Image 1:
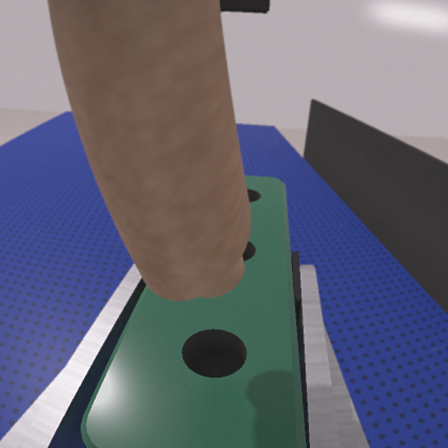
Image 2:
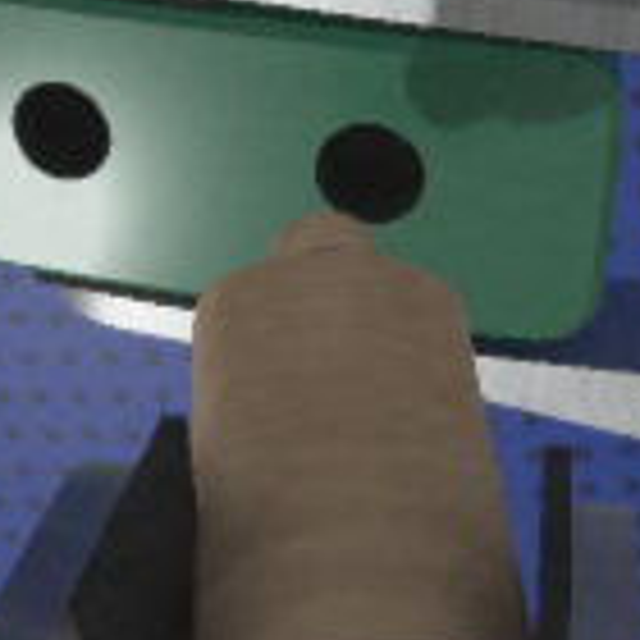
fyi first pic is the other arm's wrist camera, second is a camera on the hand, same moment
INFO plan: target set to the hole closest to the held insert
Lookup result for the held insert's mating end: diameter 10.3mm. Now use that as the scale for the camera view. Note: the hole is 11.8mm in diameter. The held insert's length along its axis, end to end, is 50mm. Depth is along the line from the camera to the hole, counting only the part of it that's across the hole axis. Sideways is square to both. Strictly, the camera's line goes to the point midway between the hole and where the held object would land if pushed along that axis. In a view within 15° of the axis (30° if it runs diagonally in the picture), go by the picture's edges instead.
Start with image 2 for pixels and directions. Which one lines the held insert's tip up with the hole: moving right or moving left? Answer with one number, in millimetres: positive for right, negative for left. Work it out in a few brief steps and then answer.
Tip at (324, 253), hole at (369, 174)
Gap along the axis ≈ 18.9 mm
Pushed straight in, it lands at (356, 169)
Its miss has a component of 14.4 px left
Scale that way ≈ 9.57 px/mm
Offset = 14.4 / 9.57 = 1.5 mm
=> 1.5
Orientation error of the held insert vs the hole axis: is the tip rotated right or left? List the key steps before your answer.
Tip at (324, 253)
30 mm back along its center line: (346, 490)
If it were straight, that would be at (253, 441)
The difference has a component of 104.5 px right
At about 13.67 px/mm, that's 104.5 / 13.67 = 7.6 mm
Its rear end leans asin(7.6 / 30) = 15° that way, so its tip points left
=> left
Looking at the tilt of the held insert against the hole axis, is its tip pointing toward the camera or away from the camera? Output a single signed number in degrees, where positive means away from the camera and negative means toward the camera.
-4
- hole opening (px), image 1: (214, 352)
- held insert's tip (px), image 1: (211, 271)
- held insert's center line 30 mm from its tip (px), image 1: (155, 73)
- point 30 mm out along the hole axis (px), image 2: (318, 319)
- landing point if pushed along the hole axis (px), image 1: (217, 346)
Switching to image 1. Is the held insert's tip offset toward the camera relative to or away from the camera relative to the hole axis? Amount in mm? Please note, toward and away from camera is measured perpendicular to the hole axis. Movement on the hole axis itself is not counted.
away, 1.3 mm
